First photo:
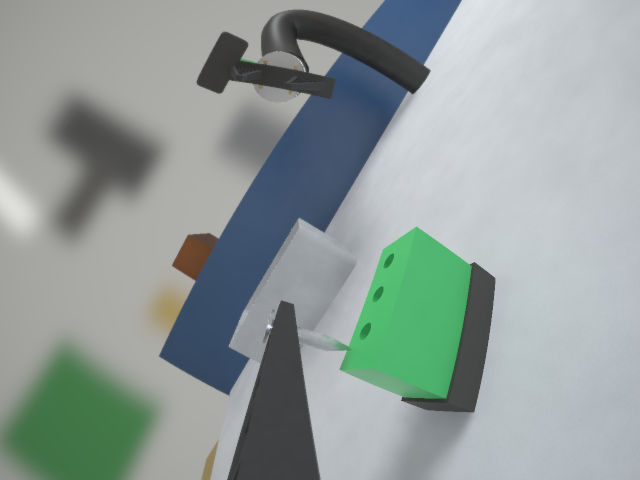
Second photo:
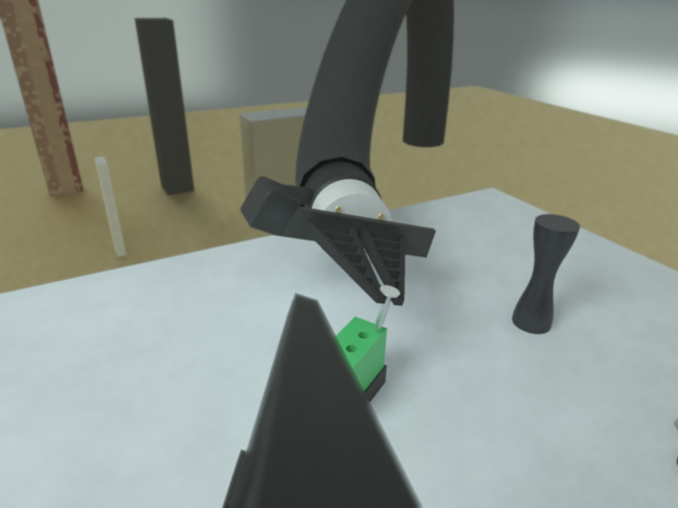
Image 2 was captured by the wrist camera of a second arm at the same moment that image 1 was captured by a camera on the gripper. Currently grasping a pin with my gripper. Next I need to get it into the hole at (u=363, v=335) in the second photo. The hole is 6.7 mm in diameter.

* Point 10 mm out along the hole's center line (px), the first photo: (340,318)
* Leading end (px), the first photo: (351,349)
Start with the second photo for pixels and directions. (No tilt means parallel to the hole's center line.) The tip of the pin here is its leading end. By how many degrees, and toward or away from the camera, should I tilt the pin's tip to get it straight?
5.0 degrees, away from the camera.
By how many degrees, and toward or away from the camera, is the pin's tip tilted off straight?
5.0 degrees, toward the camera.
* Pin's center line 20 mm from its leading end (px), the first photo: (295,334)
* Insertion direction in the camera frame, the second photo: [-0.02, 0.88, 0.48]
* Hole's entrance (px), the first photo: (365,331)
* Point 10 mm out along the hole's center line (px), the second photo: (364,322)
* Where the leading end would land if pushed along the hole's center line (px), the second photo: (376,332)
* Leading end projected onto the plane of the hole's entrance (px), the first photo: (351,349)
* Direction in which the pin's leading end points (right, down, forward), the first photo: [0.95, 0.31, 0.10]
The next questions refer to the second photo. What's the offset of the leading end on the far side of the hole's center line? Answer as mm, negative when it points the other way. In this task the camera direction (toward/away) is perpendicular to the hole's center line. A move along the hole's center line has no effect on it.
+3.5
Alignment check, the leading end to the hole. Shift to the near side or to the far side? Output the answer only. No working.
Near side
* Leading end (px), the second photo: (376,332)
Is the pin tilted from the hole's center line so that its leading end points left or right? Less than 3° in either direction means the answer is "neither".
Left
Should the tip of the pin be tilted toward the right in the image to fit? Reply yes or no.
yes
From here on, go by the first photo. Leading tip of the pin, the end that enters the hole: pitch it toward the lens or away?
Away
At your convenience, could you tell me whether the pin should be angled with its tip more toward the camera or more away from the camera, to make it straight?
Away
